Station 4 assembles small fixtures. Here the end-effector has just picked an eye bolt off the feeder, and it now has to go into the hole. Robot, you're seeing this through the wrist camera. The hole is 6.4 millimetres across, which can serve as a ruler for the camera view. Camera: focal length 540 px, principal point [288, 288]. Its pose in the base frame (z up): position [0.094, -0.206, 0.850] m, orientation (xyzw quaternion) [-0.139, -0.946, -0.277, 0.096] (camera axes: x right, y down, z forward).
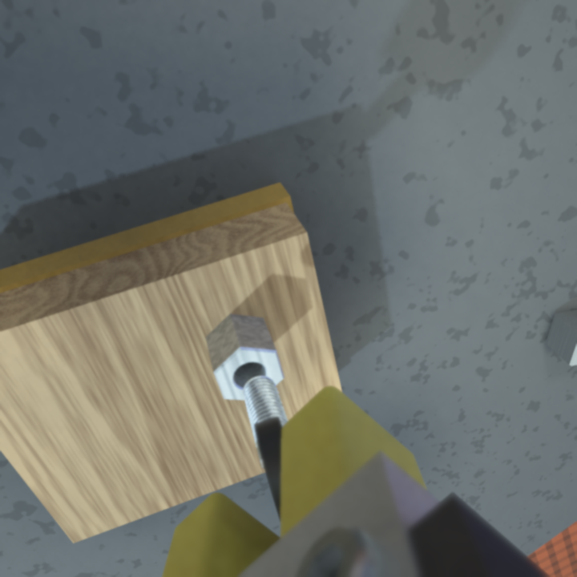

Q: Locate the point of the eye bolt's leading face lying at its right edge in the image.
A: [274, 383]
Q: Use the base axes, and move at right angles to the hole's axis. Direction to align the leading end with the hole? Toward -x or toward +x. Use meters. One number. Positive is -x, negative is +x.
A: -0.0009
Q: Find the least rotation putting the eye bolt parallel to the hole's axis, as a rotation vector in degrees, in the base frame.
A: [-5, -1, 0]
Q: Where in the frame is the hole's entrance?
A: [250, 376]
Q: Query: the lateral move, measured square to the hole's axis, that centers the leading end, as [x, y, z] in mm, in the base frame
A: [0.9, 3.7, 0.0]
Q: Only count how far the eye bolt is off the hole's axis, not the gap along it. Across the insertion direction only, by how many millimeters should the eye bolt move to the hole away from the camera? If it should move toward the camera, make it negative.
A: +3.7 mm
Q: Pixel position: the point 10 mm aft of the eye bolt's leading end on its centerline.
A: [270, 425]
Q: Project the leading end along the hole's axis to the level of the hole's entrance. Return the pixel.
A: [250, 360]
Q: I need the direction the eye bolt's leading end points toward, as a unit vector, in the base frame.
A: [-0.02, 0.08, -1.00]
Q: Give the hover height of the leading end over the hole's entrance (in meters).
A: 0.0082
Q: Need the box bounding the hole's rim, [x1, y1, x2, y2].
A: [234, 362, 266, 389]
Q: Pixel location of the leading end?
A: [259, 388]
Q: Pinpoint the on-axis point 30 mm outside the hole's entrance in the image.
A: [291, 505]
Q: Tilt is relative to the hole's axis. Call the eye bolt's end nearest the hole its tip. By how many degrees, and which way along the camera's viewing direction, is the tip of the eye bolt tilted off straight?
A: 5° away from the camera
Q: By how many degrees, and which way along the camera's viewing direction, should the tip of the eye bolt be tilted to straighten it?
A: 5° toward the camera
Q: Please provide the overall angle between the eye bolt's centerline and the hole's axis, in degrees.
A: 5
